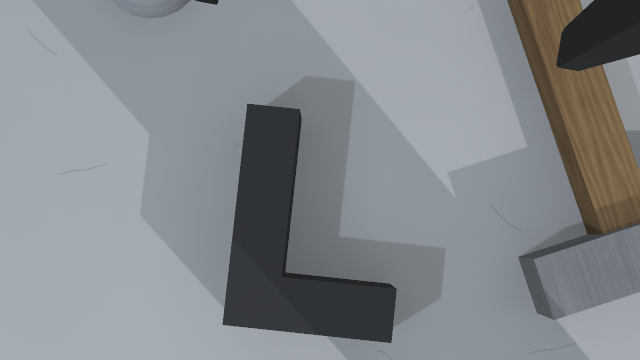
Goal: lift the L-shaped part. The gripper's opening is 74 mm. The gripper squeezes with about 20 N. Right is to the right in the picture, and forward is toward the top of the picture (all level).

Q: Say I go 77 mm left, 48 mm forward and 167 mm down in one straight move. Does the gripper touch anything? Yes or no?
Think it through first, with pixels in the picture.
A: Path of the gripper's tip: (389, 18) to (176, 11)
Height above the table: 181 mm to 14 mm
Nothing is in the way.
Answer: No
